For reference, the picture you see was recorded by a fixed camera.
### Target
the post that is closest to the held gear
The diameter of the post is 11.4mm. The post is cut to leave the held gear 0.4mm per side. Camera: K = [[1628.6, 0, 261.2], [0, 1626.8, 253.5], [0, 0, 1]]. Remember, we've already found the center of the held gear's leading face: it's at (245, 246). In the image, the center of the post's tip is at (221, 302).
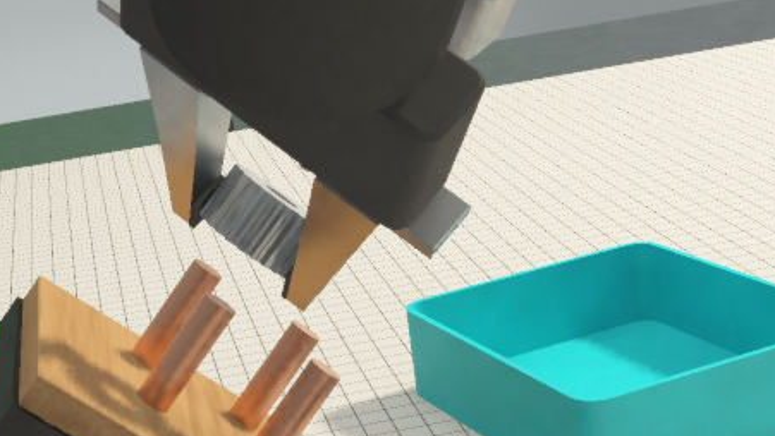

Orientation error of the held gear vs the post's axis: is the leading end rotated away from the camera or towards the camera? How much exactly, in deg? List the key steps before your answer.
If it were straight, the held gear would be seen about 82° from end-on
It's seen about 83° from end-on
Its tail end leans 83 - 82 = 1° away from the camera, so its leading end points towards the camera
So: 1 deg towards

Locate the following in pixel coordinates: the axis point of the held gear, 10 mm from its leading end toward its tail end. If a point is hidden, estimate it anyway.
(264, 220)

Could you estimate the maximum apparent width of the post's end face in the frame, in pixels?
36

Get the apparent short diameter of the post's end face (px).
7

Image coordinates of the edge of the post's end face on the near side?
(219, 305)

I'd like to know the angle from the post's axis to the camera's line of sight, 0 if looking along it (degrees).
80

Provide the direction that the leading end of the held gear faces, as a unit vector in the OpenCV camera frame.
[-0.59, 0.80, 0.11]

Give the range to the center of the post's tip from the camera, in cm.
50.9 cm

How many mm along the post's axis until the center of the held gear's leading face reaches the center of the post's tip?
19.1 mm

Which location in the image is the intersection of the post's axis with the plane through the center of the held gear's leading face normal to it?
(255, 253)

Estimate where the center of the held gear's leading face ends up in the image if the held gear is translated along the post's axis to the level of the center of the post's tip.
(211, 295)

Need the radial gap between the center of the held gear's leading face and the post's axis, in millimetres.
3.8
